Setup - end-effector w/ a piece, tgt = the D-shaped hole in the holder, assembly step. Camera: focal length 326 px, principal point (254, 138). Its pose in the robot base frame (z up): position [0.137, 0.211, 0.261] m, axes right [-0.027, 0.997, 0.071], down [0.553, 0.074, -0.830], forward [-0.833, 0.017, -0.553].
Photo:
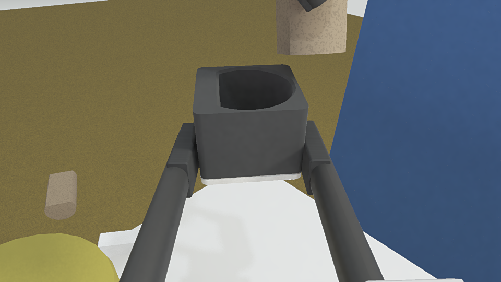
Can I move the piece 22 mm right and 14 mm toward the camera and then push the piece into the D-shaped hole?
No. That move goes the wrong way. Tilt the piece's back end 4° right and 18° toward the camera, pivoting on its tip. Shift the piece 22 mm left and 14 mm toward the camera. Then slide it straight in.

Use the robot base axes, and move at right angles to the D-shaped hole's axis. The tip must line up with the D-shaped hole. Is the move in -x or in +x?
+x

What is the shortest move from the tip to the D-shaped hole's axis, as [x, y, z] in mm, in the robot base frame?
[13.1, -22.5, -1.8]

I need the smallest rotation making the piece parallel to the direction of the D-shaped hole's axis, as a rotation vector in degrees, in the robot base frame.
[-3, 18, 1]

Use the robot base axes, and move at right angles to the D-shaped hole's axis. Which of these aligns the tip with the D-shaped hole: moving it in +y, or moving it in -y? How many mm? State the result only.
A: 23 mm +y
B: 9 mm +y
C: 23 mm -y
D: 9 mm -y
C

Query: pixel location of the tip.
(304, 53)

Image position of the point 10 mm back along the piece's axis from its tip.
(304, 26)

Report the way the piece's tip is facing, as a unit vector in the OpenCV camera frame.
[0.04, 0.96, 0.28]

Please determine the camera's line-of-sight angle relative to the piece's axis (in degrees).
88°

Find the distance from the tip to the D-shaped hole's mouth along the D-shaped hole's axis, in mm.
8 mm

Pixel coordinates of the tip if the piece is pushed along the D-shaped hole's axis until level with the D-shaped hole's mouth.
(303, 72)

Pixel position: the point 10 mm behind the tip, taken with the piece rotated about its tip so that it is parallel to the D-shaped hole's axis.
(307, 27)

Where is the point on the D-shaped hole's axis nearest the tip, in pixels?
(247, 65)

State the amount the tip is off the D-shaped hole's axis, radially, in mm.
26 mm
